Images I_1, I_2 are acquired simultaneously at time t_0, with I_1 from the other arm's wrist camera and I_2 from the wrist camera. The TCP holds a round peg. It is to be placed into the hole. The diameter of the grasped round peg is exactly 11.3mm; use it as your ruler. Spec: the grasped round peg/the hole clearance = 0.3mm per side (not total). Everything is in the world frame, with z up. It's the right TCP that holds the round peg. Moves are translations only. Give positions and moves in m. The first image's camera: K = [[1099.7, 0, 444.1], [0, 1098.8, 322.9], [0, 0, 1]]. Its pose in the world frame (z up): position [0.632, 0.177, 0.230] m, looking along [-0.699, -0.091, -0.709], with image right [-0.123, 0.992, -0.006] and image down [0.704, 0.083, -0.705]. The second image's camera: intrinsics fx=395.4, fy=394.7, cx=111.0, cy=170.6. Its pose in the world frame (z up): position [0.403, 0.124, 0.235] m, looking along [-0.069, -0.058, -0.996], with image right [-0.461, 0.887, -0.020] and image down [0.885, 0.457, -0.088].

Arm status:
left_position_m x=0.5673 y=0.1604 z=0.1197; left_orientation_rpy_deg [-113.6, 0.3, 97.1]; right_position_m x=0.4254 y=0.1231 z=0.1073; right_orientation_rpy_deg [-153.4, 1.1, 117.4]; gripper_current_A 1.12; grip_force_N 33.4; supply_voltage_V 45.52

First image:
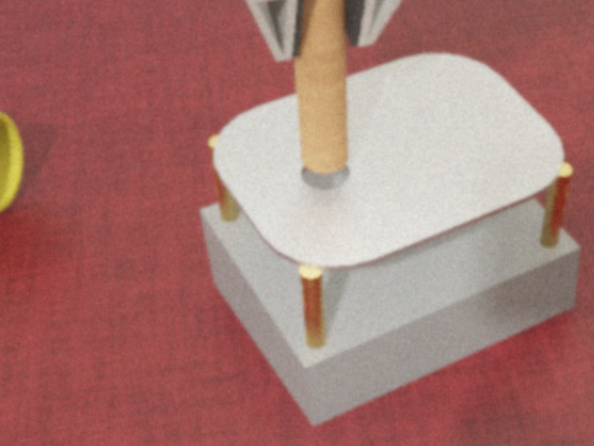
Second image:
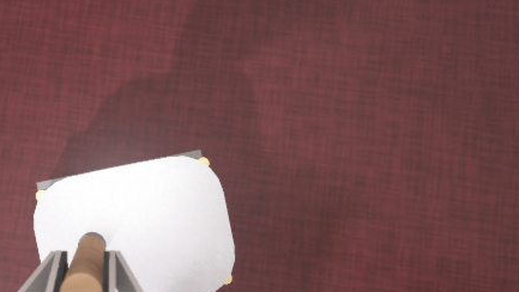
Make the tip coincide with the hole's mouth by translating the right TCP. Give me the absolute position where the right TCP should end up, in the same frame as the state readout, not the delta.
x=0.4248 y=0.1226 z=0.1020
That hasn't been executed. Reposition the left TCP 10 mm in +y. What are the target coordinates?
x=0.5673 y=0.1704 z=0.1197
